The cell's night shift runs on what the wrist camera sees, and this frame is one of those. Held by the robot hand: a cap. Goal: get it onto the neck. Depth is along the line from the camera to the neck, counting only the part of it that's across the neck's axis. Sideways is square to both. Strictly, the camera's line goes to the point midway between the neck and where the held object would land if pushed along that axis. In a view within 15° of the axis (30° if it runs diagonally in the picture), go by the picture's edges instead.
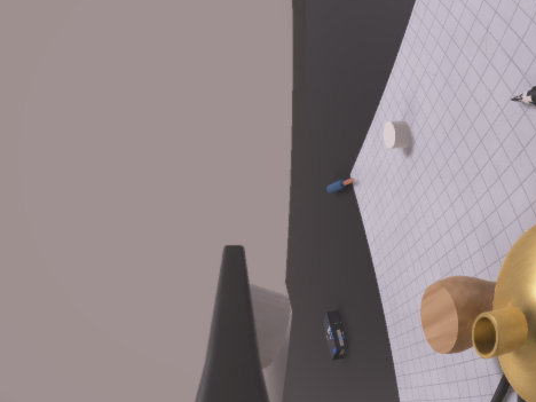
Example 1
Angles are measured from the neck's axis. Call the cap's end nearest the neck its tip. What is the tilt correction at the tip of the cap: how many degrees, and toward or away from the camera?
14.7° toward the camera
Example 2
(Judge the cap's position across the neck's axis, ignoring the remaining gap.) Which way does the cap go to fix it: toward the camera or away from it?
Toward the camera, 4.0 mm.
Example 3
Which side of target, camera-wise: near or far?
Far.
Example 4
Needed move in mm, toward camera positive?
4.0 mm
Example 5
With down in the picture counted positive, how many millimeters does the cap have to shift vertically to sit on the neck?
6.9 mm
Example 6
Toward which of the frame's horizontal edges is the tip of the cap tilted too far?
Toward the bottom edge
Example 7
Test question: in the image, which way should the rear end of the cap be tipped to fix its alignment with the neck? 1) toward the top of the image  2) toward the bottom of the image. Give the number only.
2
